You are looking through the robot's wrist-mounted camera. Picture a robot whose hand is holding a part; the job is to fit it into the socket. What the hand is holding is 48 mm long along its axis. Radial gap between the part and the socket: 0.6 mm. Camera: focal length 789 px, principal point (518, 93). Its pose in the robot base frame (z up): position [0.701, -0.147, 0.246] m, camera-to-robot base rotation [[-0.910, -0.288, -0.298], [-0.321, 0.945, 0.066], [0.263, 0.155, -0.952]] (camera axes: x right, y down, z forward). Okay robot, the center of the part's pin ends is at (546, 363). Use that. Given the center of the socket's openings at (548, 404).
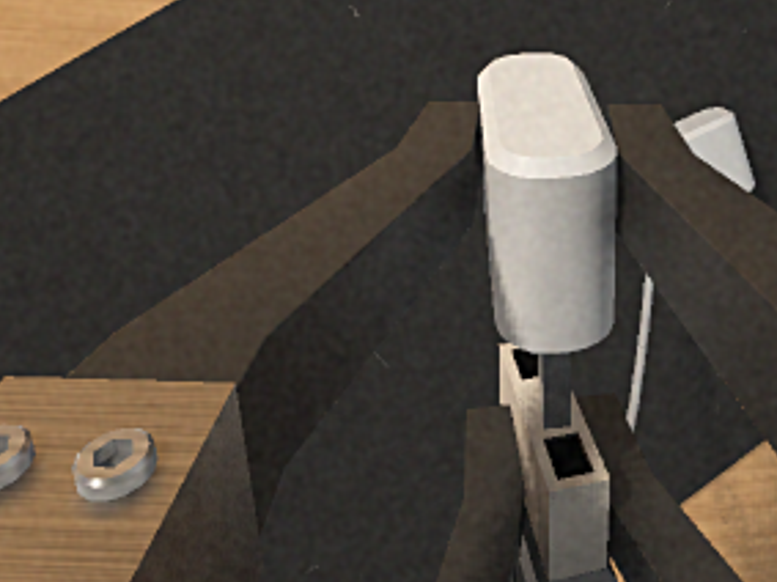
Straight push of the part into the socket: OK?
No. Turn the part 9° anticlockwise, as seen from its rear end. Then push it straight in.
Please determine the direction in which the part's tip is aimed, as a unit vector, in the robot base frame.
[-0.41, 0.88, -0.22]
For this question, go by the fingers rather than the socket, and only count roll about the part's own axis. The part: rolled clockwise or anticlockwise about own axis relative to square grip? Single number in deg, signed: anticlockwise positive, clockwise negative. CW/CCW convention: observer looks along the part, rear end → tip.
+7
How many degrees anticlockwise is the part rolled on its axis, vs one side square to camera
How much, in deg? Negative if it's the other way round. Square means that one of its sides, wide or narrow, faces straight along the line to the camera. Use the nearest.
+6
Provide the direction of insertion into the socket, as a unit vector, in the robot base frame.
[-0.39, 0.90, -0.21]
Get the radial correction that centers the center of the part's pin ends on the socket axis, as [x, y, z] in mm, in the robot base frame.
[-0.4, -0.2, -0.1]
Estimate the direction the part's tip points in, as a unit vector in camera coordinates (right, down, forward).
[0.03, 0.92, 0.39]
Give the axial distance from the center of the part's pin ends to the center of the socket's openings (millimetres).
9
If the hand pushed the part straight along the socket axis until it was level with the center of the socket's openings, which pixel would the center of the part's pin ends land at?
(546, 405)
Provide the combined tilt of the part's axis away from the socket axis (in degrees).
2
